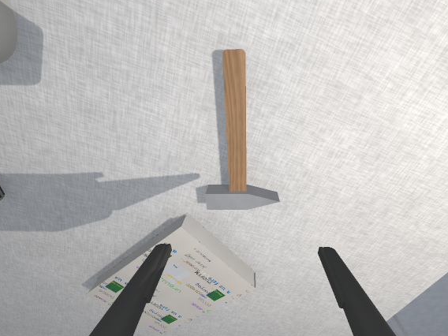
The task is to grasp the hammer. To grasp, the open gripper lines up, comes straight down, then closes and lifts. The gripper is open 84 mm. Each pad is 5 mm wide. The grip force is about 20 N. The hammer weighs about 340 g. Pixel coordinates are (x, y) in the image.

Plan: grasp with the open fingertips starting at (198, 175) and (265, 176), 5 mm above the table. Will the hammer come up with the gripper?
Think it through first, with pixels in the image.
Way in: clear.
The fingers overlap it by 12 mm from their tips.
Width at the pads: 21 mm
Once gripped, the pads press on it about 5° from head-on.
Weight: about 340 g
Center of mass: (235, 191), 18 mm horizontally from the middle of where it's gripped
The pads can hold that.
Answer: Yes.
